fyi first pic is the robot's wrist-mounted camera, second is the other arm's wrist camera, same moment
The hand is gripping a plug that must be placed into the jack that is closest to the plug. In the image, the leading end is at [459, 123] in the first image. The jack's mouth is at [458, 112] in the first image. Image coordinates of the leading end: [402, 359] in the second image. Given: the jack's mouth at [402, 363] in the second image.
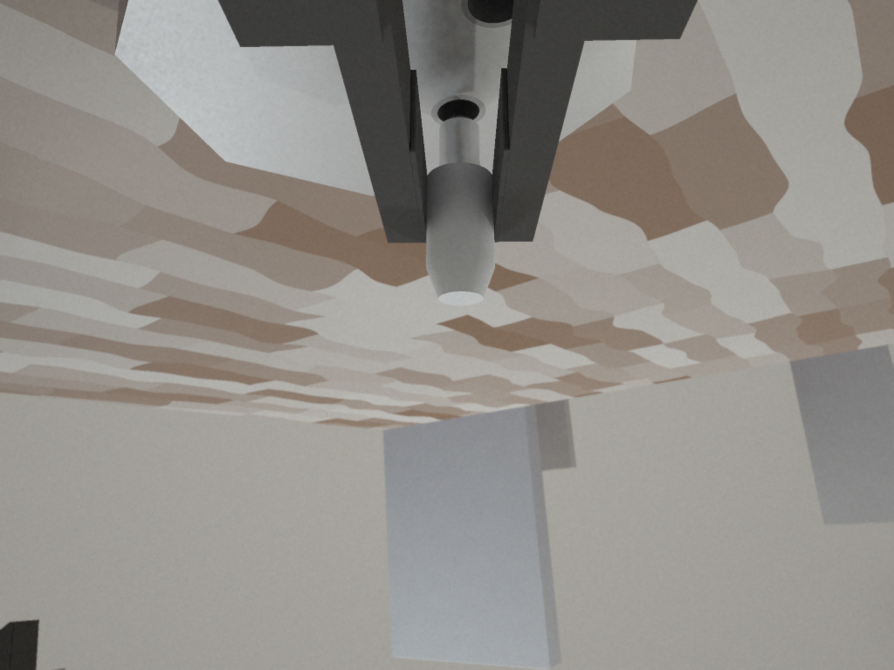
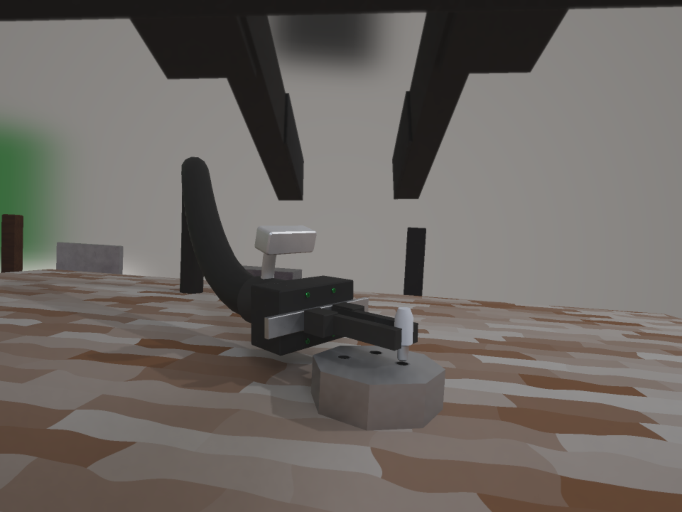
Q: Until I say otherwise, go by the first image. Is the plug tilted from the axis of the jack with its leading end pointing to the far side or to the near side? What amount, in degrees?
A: 0°
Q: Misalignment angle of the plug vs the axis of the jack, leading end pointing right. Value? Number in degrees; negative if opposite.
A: +4
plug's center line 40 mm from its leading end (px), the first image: [460, 290]
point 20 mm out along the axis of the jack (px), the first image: [464, 191]
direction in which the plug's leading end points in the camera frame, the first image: [0.00, -0.97, 0.26]
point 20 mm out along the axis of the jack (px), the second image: [403, 338]
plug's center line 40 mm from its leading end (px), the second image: [404, 310]
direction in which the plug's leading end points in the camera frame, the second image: [-0.01, 1.00, 0.10]
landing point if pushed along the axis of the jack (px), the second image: [402, 363]
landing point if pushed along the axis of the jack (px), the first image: [458, 112]
